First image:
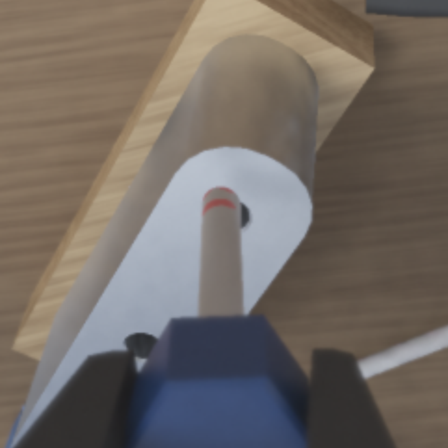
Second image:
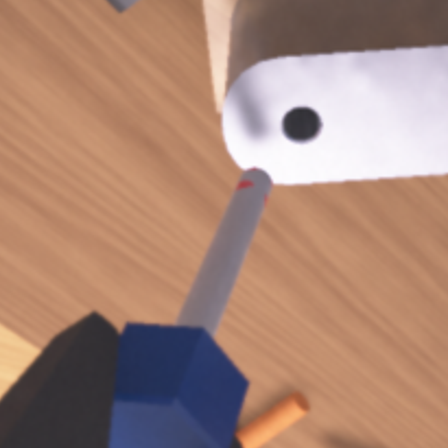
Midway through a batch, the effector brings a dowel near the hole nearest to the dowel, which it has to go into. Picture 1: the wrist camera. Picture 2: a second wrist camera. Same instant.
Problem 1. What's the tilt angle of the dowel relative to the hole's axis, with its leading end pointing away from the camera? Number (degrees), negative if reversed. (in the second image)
0

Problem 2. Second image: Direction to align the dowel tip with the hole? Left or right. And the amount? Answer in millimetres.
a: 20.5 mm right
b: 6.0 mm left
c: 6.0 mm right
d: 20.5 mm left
c

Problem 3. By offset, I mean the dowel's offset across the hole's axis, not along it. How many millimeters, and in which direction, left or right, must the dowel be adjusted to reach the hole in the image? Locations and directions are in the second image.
6.0 mm, right

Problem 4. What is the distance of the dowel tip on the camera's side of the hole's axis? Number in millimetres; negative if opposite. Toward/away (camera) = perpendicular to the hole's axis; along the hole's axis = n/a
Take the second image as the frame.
-3.9

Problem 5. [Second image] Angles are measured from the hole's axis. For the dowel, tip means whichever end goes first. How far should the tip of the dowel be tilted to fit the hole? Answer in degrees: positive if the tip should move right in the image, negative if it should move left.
-12°

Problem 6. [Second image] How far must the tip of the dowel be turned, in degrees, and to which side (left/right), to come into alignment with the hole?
12 degrees, left
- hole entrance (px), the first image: [229, 217]
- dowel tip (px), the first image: [221, 204]
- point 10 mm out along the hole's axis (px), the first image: [221, 266]
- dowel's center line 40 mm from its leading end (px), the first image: [220, 403]
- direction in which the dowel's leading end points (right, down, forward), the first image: [-0.13, -0.50, 0.86]
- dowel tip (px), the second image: [256, 181]
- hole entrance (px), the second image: [301, 125]
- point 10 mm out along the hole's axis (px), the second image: [303, 163]
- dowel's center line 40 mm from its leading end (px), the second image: [165, 399]
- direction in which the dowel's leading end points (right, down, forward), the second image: [0.19, -0.64, 0.74]
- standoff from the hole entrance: 7.5 mm
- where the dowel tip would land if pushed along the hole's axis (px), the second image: [257, 152]
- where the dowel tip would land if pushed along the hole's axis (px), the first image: [227, 168]

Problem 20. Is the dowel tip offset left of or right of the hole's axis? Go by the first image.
left

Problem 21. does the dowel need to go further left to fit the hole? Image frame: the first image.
no
